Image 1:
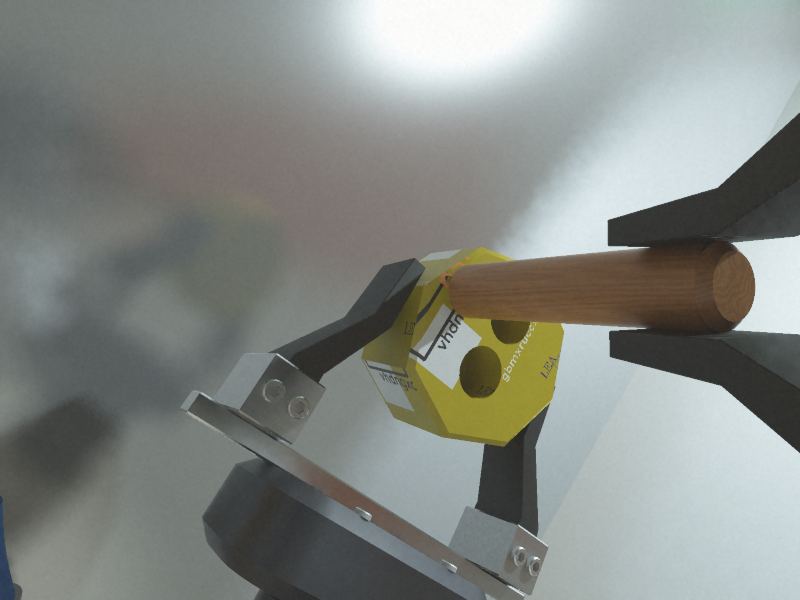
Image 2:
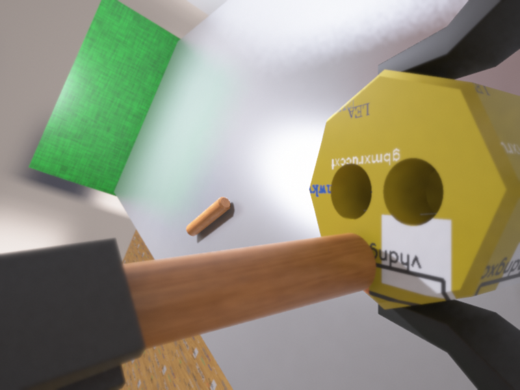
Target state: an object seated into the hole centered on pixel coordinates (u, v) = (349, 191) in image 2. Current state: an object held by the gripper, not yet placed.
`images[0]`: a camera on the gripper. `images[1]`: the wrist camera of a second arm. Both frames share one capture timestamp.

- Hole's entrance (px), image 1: (511, 318)
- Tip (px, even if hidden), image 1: (467, 291)
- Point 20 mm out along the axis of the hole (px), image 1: (556, 321)
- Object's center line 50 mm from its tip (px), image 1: (593, 289)
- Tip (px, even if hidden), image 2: (357, 260)
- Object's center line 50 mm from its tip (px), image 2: (193, 294)
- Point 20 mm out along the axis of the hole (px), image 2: (295, 191)
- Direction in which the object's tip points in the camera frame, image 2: [0.85, -0.03, 0.53]
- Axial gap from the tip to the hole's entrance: 1 mm
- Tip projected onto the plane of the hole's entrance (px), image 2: (359, 260)
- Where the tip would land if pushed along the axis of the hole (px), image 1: (465, 291)
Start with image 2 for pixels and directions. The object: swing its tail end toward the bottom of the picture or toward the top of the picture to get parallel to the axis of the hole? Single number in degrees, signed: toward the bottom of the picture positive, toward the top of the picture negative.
-2
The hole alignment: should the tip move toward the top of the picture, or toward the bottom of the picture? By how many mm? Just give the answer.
Up, 20 mm
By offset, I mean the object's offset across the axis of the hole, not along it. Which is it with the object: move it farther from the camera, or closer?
Move it farther from the camera, 1 mm.
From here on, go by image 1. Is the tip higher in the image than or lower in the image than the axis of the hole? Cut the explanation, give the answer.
Higher
